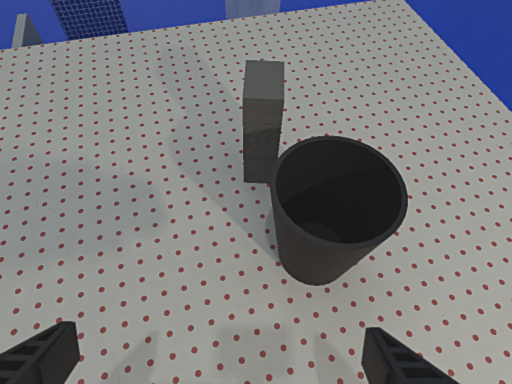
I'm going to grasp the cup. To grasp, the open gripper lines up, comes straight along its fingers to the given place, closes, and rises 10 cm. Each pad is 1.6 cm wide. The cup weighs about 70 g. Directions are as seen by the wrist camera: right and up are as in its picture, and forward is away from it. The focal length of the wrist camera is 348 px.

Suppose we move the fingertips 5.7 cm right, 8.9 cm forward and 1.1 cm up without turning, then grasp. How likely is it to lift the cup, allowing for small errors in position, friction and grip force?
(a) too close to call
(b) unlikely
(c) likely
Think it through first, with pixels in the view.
Open fingertips: (244, 261) and (410, 264)
Their height above the table: 5.9 cm
Way in: clear.
The fingers overlap it by 1.1 cm from their tips.
They meet a corner or a slope.
That's too steep for friction to hold.
Answer: b
